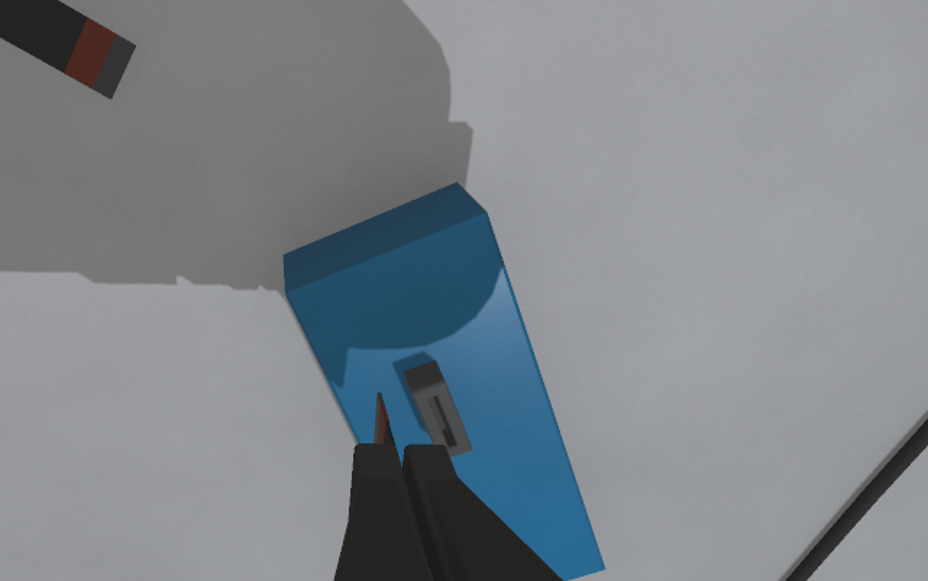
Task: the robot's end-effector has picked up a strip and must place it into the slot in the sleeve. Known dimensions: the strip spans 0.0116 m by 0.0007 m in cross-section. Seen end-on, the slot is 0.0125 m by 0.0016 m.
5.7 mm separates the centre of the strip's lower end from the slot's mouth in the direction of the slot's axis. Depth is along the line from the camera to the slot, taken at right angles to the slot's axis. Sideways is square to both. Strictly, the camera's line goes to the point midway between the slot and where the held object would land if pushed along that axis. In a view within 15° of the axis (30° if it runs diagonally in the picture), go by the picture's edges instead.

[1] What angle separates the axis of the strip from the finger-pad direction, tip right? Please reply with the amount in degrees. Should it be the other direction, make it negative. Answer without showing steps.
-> +2

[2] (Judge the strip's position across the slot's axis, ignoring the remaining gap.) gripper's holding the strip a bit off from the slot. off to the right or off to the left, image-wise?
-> to the left

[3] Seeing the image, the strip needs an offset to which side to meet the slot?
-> The right

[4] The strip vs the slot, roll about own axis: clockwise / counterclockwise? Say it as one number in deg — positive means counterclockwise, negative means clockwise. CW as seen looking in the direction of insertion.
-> -25

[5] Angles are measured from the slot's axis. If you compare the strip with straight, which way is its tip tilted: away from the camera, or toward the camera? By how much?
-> Away from the camera, 8 degrees

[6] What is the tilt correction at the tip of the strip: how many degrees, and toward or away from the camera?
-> 8° toward the camera

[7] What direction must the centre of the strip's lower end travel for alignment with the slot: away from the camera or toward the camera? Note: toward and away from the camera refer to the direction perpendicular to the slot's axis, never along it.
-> away

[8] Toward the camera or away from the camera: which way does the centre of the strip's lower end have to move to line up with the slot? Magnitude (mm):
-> 8.9 mm away
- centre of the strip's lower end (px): x=377, y=422
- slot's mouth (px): x=443, y=423
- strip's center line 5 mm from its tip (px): x=380, y=437
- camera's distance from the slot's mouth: 12.8 cm
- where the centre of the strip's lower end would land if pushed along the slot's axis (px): x=372, y=403
